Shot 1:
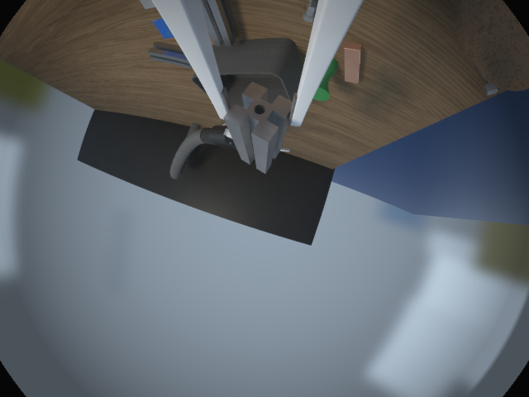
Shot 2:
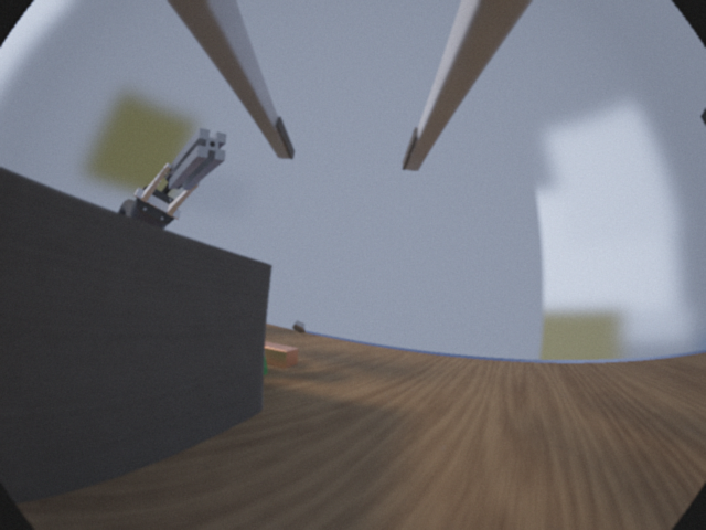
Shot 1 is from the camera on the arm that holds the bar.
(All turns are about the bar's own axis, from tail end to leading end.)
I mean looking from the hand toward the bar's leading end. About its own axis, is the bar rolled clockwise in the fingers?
yes
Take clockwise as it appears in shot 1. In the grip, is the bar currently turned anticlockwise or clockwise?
clockwise
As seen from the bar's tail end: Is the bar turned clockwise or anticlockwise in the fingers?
clockwise
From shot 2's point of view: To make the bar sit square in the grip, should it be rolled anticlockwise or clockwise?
clockwise
